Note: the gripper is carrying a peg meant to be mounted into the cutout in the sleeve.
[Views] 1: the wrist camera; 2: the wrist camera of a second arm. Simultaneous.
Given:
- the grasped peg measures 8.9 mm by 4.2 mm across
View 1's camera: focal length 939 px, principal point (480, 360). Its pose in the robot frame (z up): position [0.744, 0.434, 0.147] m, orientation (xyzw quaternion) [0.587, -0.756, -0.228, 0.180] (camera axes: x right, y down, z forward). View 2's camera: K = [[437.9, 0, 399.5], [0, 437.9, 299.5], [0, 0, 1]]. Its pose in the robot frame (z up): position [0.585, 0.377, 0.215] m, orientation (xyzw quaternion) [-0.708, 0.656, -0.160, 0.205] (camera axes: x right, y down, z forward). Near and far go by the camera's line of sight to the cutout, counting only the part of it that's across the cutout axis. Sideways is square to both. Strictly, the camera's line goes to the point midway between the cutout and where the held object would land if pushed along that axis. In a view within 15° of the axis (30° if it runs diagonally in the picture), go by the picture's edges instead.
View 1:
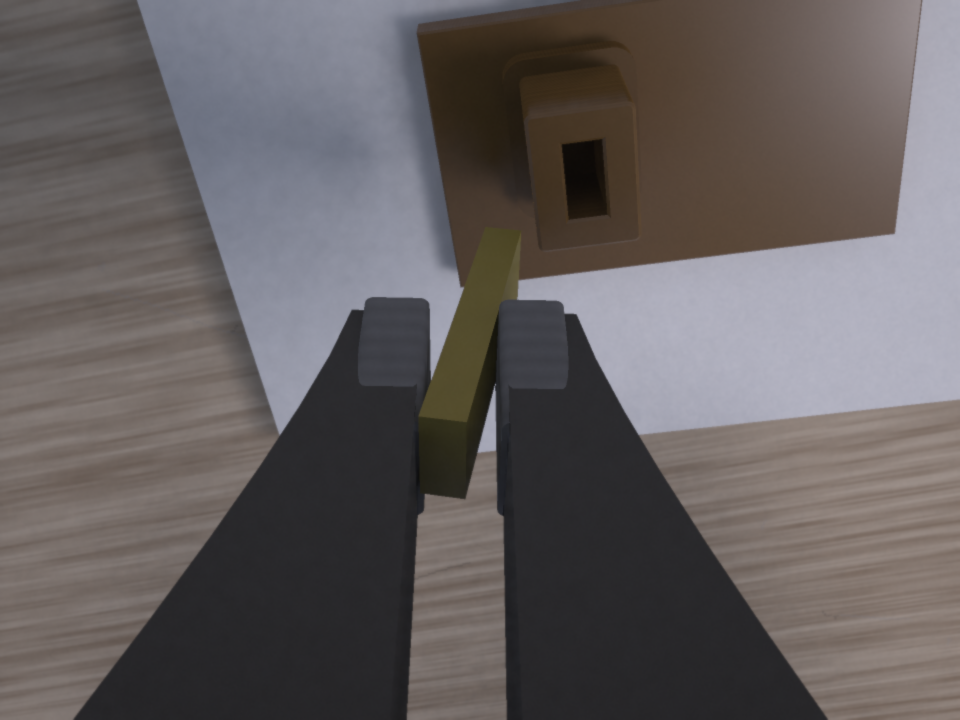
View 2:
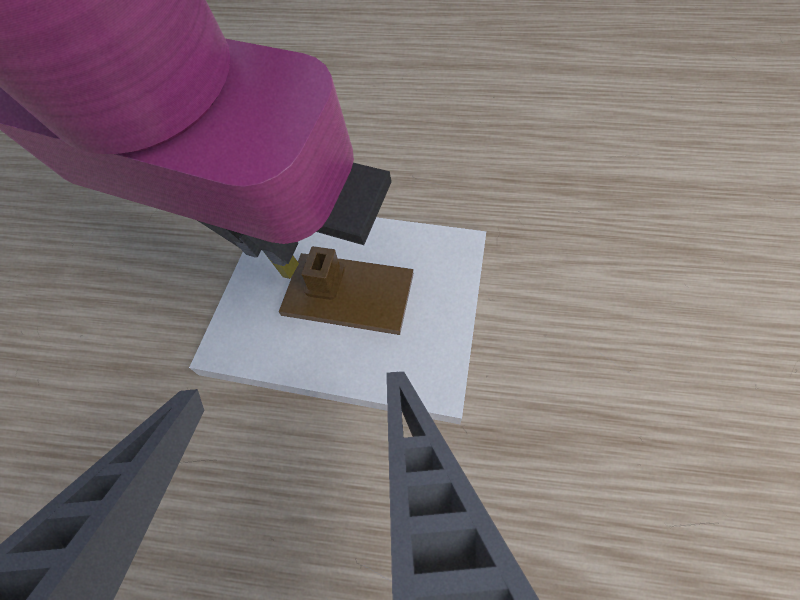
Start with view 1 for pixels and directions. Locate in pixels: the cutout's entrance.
(585, 181)
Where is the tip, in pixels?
(502, 262)
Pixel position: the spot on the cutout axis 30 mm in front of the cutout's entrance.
(618, 319)
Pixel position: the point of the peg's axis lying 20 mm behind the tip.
(472, 359)
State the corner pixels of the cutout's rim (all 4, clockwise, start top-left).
(561, 145), (602, 139), (607, 216), (568, 221)
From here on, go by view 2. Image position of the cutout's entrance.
(318, 261)
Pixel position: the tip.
(290, 270)
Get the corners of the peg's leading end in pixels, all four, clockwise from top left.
(291, 262), (299, 263), (290, 279), (282, 277)
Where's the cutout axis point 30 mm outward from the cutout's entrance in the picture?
(303, 219)
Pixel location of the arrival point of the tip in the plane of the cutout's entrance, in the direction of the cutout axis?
(291, 272)
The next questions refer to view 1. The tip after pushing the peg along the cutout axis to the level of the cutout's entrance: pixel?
(501, 256)
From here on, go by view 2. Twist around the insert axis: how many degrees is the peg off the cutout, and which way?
9°, clockwise
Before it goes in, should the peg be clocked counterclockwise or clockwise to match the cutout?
counterclockwise
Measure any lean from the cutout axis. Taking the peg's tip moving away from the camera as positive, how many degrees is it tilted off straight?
-6°
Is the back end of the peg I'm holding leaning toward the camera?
No.
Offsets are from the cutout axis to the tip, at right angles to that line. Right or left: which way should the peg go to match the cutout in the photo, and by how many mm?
Right, 13.3 mm
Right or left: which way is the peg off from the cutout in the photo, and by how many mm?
Left, 13.3 mm
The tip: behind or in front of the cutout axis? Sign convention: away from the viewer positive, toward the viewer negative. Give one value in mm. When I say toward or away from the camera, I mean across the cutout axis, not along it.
-0.5
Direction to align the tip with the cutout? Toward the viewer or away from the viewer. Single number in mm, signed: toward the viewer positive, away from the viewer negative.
-0.5
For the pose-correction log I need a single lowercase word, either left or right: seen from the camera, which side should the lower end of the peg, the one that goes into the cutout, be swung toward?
left
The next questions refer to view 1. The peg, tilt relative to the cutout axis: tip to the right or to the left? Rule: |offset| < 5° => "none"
right
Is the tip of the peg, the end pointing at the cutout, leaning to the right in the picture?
Yes
